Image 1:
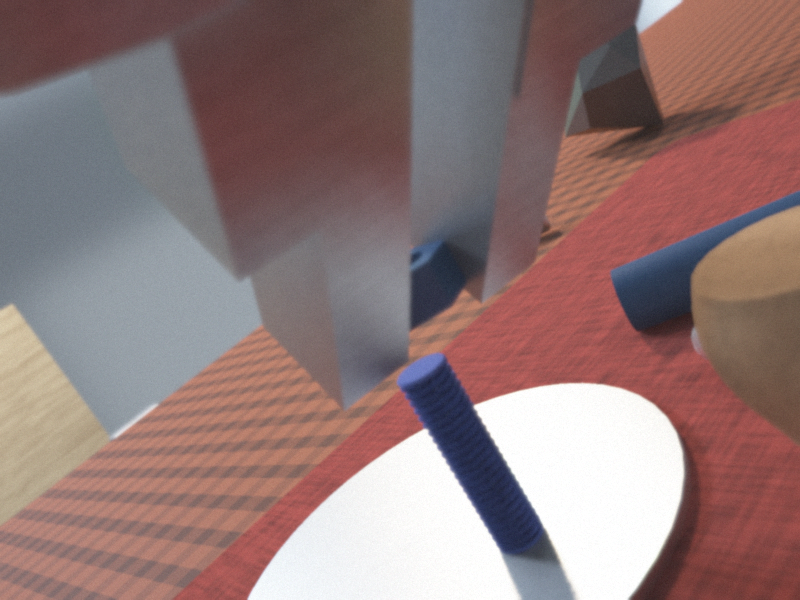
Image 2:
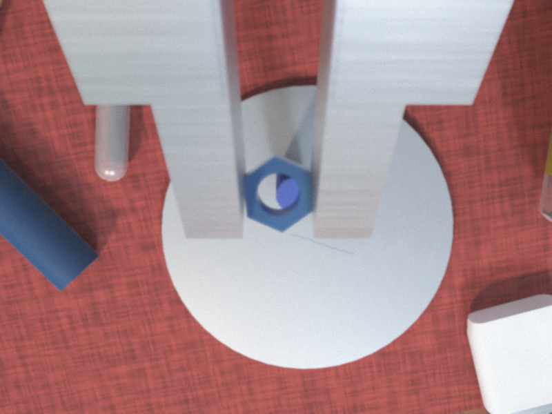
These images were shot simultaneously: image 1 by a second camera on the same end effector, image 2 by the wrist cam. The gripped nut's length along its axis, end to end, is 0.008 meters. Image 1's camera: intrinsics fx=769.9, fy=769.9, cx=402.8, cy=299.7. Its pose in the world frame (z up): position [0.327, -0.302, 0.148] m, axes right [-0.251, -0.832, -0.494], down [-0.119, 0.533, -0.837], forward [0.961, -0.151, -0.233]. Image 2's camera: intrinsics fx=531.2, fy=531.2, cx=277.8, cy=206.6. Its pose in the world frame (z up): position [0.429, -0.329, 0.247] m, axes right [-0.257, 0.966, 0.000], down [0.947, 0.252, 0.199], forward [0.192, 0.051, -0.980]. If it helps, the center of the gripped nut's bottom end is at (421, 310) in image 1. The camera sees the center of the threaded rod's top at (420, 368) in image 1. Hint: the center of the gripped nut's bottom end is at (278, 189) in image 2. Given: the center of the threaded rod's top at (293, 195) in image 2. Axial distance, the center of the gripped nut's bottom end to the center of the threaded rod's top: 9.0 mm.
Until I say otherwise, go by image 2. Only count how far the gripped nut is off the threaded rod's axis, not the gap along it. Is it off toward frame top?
Yes
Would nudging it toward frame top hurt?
Yes
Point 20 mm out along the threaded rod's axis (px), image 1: (361, 269)
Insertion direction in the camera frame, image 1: [0.49, 0.84, 0.23]
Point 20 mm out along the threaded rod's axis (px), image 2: (296, 210)
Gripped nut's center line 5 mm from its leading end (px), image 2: (278, 192)
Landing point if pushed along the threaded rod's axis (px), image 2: (278, 183)
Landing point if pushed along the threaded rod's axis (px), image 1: (447, 354)
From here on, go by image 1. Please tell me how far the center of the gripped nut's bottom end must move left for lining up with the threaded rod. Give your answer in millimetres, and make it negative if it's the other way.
+5
